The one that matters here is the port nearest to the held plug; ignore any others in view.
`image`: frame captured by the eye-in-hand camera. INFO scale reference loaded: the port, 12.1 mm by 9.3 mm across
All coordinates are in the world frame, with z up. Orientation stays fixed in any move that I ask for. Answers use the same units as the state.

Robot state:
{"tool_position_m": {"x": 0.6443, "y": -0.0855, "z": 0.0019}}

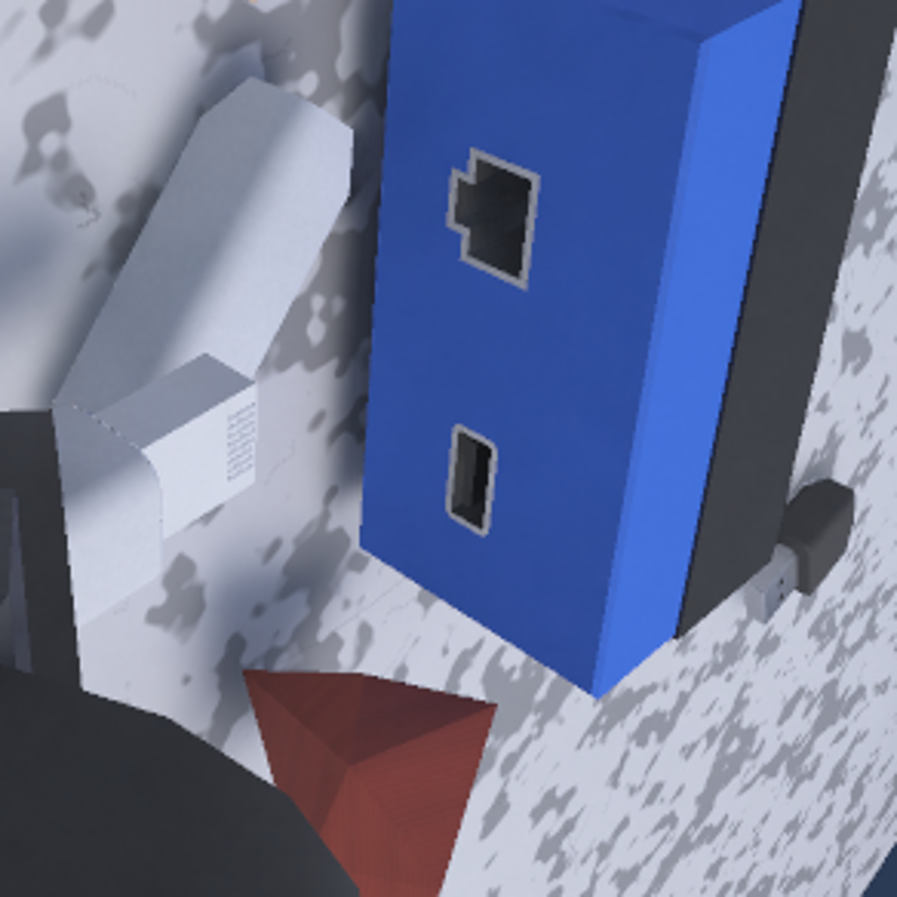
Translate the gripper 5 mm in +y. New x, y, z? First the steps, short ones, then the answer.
Now at {"x": 0.6443, "y": -0.0855, "z": 0.0019}
Move by {"x": 0.0000, "y": 0.0050, "z": 0.0000}
x: 0.6443 + 0.0000 = 0.6443
y: -0.0855 + 0.0050 = -0.0805
z: 0.0019 + 0.0000 = 0.0019
So: {"x": 0.6443, "y": -0.0805, "z": 0.0019}
